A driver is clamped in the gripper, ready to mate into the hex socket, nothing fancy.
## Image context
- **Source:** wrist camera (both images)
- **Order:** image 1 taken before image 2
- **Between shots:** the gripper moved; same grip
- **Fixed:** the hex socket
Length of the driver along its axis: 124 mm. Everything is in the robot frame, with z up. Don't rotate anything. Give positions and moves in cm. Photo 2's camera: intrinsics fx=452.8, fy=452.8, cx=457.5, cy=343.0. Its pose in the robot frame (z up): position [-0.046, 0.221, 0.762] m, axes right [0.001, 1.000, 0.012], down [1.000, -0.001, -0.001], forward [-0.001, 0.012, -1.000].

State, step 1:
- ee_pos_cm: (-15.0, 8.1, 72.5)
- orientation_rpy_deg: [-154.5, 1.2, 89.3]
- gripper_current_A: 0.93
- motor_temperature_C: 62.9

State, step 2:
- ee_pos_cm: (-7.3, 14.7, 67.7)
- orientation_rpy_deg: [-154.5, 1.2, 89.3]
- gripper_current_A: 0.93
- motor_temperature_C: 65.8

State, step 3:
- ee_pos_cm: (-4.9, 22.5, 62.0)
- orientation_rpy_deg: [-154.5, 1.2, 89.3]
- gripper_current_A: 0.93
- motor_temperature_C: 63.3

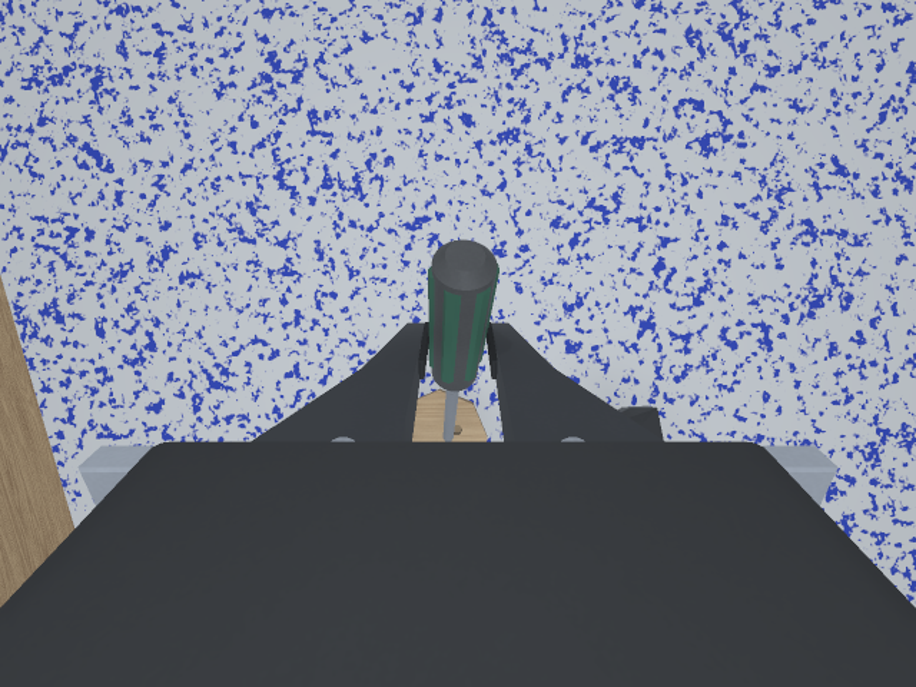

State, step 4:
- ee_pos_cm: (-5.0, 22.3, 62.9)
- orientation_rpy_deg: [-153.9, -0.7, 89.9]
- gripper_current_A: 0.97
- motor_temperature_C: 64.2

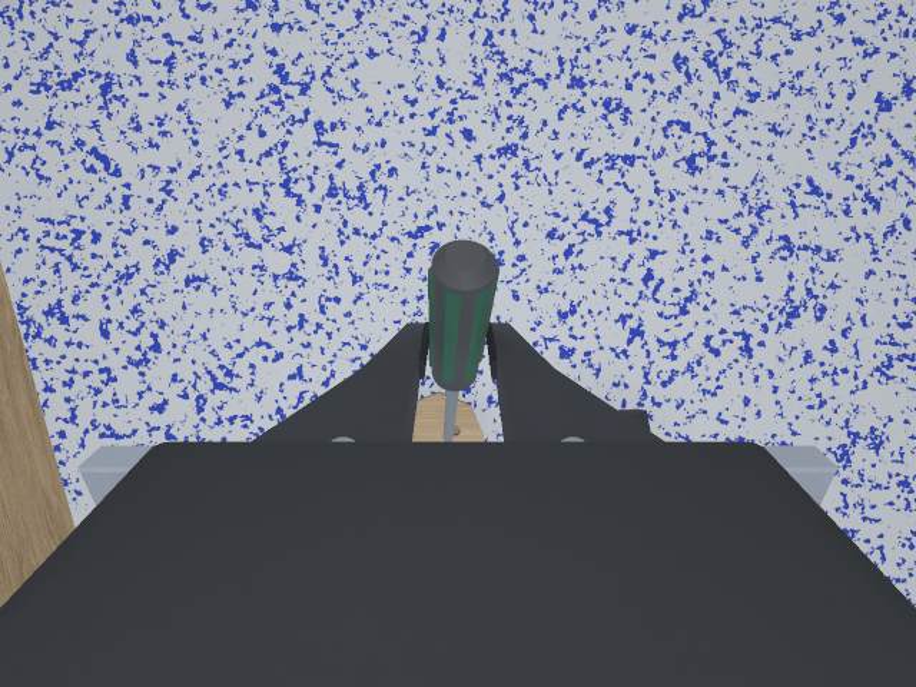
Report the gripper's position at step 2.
(-7.3, 14.7, 67.7)
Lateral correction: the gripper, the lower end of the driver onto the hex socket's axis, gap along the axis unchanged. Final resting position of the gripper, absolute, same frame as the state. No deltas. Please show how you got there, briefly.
Now at (-5.0, 22.3, 62.9)
Move by (-0.1, 0.3, 0.0)
x: -5.0 - 0.1 = -5.1
y: 22.3 + 0.3 = 22.6
z: 62.9 + 0.0 = 62.9
=> (-5.1, 22.6, 62.9)
